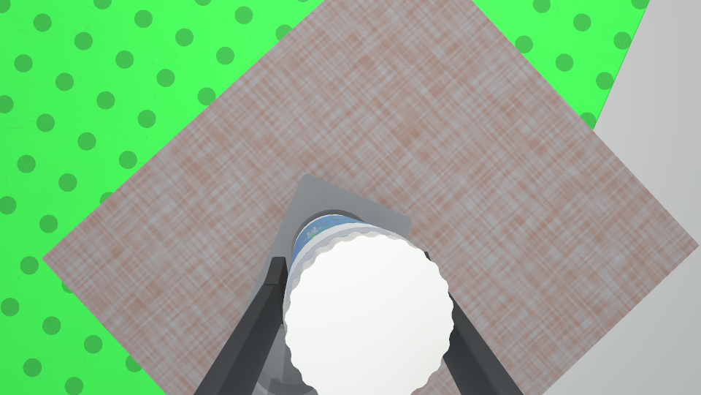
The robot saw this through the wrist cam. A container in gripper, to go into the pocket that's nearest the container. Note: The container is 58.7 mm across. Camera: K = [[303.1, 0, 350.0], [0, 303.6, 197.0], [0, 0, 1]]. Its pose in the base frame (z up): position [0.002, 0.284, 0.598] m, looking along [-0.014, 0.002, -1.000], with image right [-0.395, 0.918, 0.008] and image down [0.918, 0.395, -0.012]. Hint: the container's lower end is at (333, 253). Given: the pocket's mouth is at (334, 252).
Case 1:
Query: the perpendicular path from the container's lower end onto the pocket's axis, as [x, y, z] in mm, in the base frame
[1.2, 0.6, 0.0]
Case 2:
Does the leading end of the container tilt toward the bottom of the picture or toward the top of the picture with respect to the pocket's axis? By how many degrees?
0.2 degrees down
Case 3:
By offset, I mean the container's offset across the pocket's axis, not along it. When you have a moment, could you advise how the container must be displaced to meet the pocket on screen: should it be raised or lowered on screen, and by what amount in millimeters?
Lowered, 1.3 mm
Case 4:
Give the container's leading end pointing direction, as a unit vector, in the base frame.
[0.06, -0.13, -0.99]
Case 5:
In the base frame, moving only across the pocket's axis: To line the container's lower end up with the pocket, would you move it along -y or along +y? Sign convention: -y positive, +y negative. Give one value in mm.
-0.6
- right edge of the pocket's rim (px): (374, 252)
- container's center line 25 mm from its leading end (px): (336, 260)
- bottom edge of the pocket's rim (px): (334, 293)
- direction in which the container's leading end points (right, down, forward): [-0.16, 0.02, 0.99]
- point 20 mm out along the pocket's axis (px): (332, 257)
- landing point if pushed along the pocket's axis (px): (334, 251)
